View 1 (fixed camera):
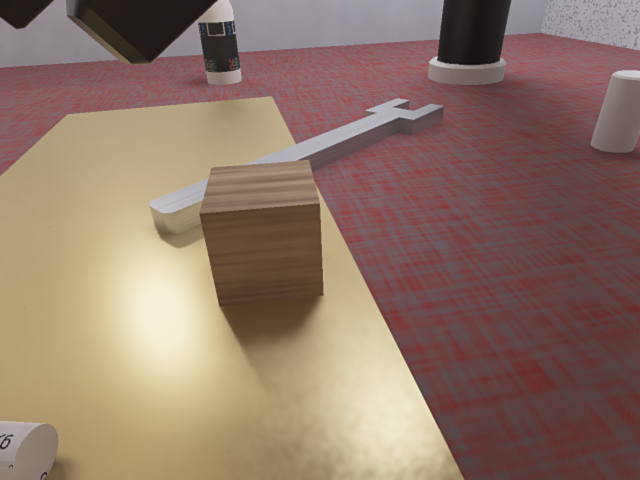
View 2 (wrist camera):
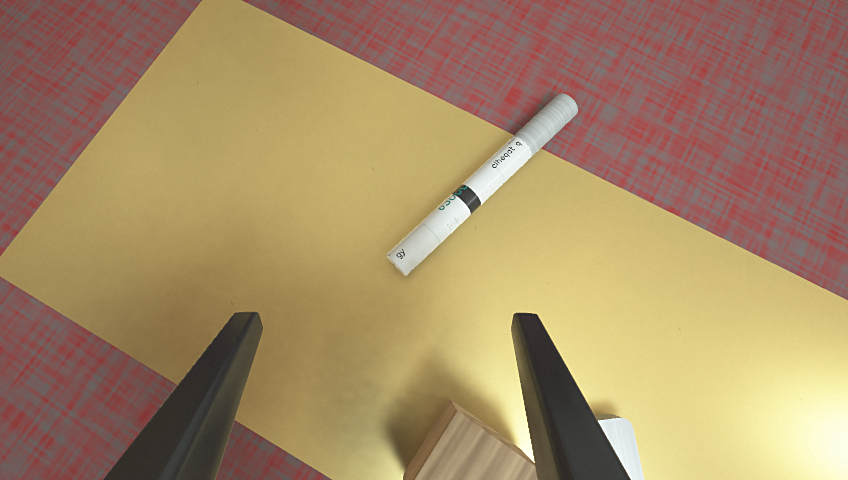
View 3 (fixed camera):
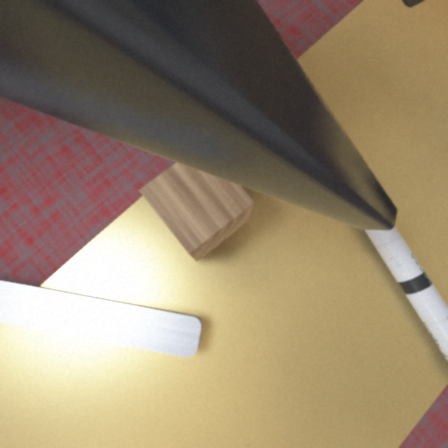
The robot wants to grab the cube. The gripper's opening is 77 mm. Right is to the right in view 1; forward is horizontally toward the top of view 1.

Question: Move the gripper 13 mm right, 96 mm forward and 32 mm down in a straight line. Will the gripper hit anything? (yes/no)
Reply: no
